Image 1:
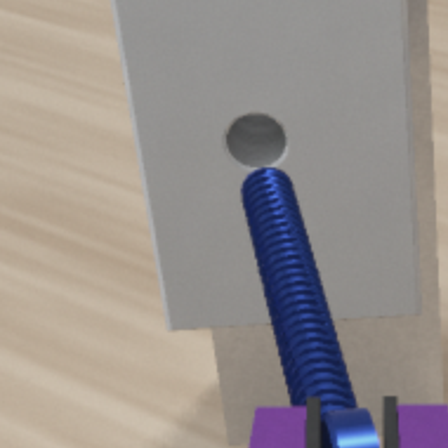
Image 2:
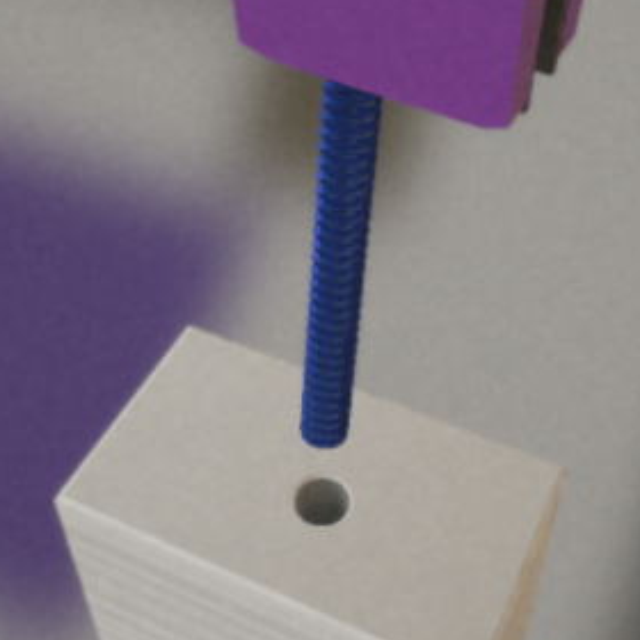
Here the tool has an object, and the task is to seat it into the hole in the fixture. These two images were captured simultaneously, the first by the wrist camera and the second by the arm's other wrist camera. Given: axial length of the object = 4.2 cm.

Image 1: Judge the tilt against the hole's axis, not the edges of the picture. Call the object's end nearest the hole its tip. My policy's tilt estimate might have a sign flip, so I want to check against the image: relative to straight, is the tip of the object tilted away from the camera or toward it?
The tip is tilted away from the camera.
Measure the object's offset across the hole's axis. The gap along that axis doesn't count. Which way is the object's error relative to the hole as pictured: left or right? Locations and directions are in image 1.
Right
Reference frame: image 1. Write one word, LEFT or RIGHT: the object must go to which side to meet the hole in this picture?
LEFT
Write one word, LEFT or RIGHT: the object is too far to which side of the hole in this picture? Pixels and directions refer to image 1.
RIGHT
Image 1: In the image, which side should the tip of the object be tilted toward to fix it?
Right
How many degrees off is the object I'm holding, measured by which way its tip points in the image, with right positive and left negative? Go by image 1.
-9°
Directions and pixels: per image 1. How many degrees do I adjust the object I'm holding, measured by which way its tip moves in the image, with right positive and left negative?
9°
